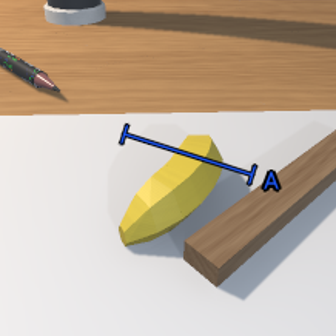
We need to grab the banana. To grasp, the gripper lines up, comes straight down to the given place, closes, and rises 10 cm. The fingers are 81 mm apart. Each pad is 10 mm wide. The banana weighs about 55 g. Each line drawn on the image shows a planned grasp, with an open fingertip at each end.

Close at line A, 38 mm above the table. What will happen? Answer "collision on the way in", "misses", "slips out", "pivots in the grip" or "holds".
misses
